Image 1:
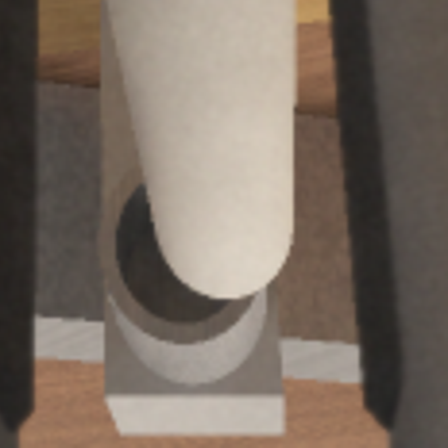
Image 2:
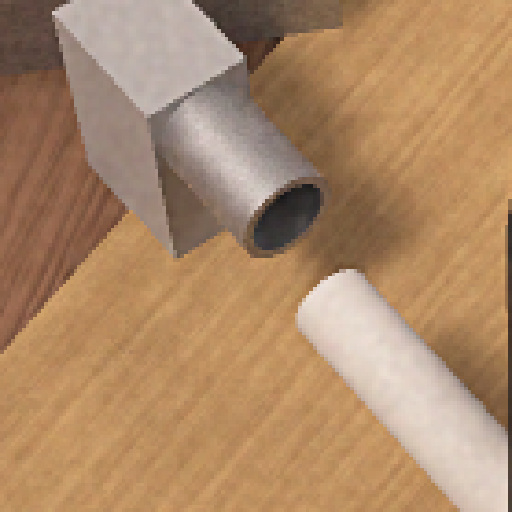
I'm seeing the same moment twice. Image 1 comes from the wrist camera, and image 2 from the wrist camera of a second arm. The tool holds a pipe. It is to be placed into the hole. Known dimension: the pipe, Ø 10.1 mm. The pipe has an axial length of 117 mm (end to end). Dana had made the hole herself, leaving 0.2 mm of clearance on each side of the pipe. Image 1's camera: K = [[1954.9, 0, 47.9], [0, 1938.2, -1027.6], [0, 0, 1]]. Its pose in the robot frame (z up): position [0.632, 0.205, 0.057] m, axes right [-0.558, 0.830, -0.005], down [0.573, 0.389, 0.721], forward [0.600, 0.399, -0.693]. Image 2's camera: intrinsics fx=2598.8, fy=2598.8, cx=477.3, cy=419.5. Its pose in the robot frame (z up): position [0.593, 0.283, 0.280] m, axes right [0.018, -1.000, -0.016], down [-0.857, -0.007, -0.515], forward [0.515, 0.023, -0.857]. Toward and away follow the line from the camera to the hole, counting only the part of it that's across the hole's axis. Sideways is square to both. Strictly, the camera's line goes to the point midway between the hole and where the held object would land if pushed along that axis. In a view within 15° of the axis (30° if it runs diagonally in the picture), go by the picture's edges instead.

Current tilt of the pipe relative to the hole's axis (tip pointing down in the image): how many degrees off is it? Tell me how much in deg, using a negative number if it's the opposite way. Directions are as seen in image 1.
+0.2
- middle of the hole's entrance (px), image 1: (181, 244)
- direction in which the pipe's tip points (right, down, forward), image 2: [-0.61, -0.67, 0.41]
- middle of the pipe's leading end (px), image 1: (223, 216)
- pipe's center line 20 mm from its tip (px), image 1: (216, 145)
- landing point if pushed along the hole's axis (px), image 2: (263, 228)
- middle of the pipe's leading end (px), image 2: (330, 301)
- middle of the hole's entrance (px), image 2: (288, 217)
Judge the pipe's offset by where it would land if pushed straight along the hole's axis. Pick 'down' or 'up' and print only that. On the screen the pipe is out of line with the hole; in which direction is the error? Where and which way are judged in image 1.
down
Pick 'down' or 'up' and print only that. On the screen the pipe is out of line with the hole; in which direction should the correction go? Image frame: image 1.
up
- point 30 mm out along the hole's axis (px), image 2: (438, 382)
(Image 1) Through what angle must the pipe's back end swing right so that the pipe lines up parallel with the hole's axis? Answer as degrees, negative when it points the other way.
0.0
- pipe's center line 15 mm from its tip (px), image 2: (406, 386)
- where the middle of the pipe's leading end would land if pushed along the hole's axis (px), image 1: (227, 256)
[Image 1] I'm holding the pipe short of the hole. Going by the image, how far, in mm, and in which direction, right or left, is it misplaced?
3.5 mm, right
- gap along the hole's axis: 13.5 mm
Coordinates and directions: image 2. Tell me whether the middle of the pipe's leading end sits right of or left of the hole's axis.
left
